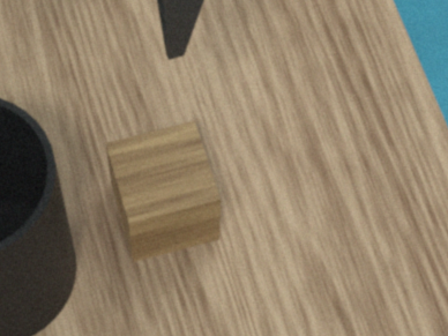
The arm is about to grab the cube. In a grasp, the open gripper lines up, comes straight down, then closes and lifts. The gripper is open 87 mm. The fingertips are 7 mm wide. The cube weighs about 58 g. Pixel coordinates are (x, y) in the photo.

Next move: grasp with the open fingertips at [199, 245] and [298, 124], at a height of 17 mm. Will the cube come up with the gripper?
No.
